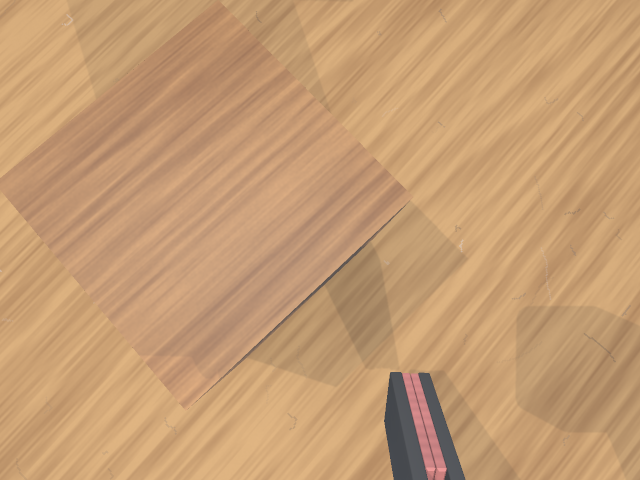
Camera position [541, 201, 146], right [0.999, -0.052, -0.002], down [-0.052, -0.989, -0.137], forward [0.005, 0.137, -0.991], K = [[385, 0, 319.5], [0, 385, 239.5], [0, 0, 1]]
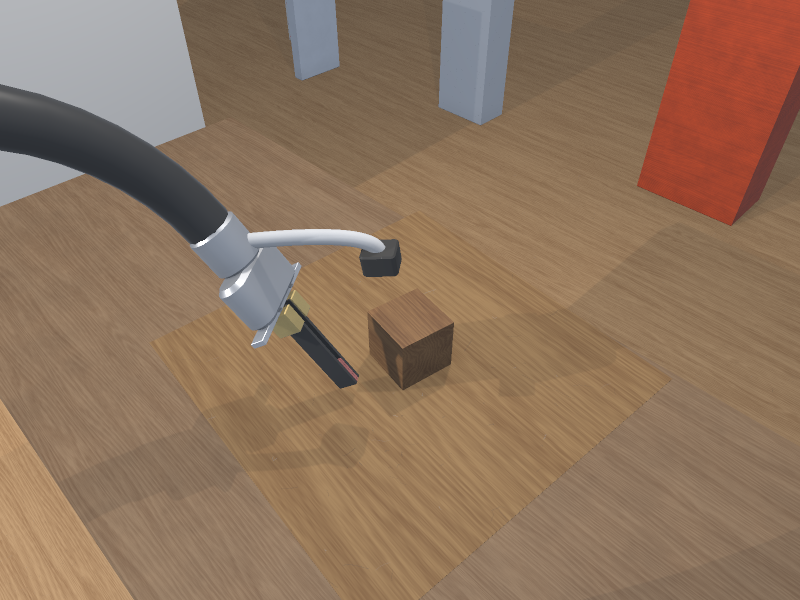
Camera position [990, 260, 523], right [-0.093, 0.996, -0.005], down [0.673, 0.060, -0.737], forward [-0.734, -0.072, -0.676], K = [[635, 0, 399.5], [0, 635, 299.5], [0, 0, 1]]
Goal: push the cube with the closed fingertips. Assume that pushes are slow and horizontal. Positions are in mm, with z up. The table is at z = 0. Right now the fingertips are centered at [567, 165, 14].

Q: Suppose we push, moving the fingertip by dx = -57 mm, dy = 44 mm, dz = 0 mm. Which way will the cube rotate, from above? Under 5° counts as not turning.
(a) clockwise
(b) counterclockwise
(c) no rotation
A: a

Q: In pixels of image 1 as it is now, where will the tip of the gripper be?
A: [229, 273]

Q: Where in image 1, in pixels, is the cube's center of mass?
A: [235, 218]

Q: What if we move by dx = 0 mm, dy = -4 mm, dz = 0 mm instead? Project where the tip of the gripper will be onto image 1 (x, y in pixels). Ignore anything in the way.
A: [407, 410]
